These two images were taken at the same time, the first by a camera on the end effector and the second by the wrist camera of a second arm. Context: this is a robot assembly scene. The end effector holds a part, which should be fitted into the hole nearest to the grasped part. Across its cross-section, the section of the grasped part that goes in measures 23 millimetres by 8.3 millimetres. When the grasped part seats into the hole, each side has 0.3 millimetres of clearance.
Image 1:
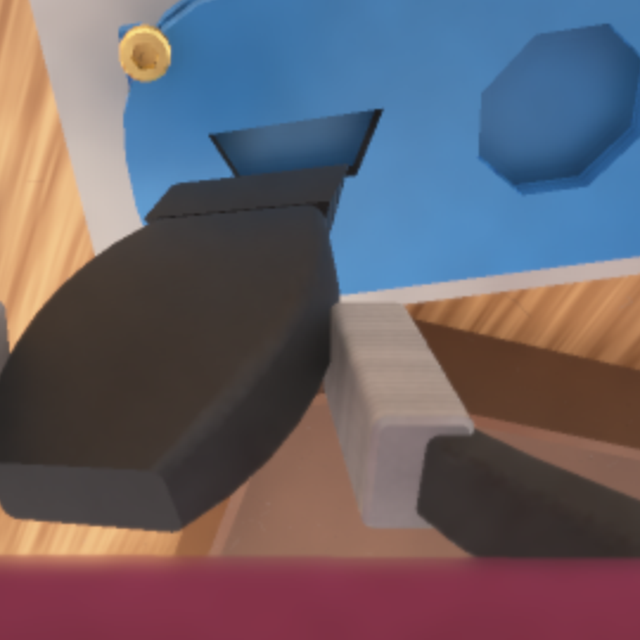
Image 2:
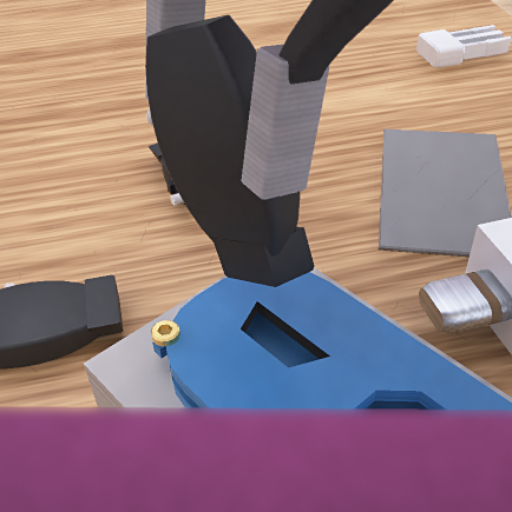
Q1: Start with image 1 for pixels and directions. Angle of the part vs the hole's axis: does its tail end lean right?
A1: no
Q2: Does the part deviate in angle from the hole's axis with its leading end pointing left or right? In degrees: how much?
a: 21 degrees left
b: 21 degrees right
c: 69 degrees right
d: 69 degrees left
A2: b
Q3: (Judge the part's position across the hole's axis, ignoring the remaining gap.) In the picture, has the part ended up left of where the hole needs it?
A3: Yes
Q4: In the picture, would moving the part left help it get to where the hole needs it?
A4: No
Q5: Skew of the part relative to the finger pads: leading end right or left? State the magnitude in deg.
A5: right, 20 degrees
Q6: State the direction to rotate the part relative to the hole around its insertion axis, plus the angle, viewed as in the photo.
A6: clockwise, 7°
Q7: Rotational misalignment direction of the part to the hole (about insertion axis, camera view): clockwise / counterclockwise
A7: counterclockwise
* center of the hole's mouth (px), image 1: [297, 153]
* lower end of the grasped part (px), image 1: [266, 203]
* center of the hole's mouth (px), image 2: [278, 337]
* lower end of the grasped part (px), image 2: [262, 272]
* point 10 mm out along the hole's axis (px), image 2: [277, 306]
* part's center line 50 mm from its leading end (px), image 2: [190, 36]
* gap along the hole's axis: 16.1 mm
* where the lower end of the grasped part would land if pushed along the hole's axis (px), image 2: [264, 323]
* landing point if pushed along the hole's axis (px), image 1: [259, 154]
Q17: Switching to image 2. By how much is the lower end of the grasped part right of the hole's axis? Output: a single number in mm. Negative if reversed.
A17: -3.1
